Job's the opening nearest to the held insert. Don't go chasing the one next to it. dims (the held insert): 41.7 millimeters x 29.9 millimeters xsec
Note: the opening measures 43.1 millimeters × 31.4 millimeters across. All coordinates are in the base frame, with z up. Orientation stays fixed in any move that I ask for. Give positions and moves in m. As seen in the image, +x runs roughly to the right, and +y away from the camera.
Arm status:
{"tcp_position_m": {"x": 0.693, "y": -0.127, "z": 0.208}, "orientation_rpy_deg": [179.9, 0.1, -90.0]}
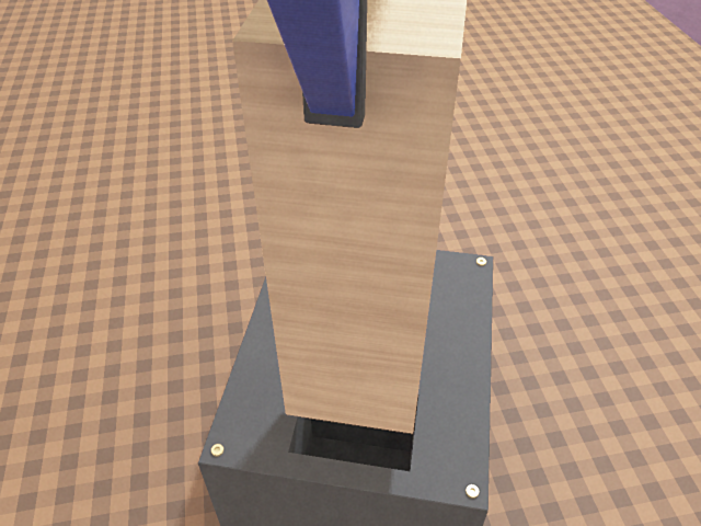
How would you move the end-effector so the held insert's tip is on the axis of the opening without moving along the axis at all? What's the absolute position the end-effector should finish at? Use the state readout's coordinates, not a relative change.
{"x": 0.693, "y": -0.127, "z": 0.208}
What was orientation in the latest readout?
[179.9, 0.1, -90.0]
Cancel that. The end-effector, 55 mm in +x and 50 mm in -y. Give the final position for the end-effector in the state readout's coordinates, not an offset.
{"x": 0.748, "y": -0.177, "z": 0.208}
